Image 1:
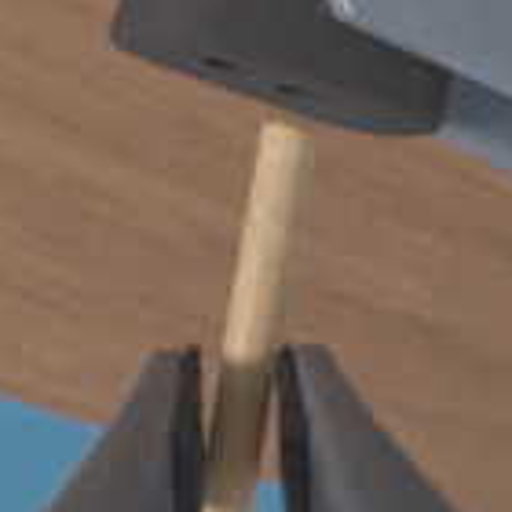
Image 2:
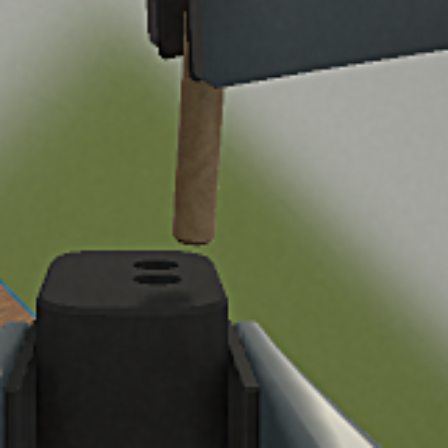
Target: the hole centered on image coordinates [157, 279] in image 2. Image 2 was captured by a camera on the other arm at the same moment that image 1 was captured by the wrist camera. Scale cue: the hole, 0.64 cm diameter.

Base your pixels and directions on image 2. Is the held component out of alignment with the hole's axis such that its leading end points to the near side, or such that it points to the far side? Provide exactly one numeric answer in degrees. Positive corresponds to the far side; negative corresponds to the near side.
4

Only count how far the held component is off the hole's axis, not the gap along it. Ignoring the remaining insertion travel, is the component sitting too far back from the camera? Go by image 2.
Yes.

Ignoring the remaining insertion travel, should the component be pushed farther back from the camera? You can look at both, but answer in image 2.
No.

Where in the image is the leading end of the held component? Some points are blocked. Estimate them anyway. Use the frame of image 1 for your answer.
(291, 126)

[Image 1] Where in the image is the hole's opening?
(304, 94)

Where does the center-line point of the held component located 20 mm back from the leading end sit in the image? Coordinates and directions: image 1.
(257, 317)

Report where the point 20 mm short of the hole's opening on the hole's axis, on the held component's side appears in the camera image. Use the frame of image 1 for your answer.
(255, 272)

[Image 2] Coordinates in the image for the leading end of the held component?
(192, 241)

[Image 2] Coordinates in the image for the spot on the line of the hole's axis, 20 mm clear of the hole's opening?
(157, 126)

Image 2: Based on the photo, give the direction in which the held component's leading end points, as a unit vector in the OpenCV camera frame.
[-0.06, 0.99, 0.10]

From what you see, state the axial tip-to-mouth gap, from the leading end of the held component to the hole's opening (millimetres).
4.5

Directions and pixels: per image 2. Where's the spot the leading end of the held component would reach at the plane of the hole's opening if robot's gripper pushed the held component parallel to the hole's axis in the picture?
(192, 274)

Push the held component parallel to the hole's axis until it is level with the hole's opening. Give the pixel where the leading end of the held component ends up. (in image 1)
(302, 85)

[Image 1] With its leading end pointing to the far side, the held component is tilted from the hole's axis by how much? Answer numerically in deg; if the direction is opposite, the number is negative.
1
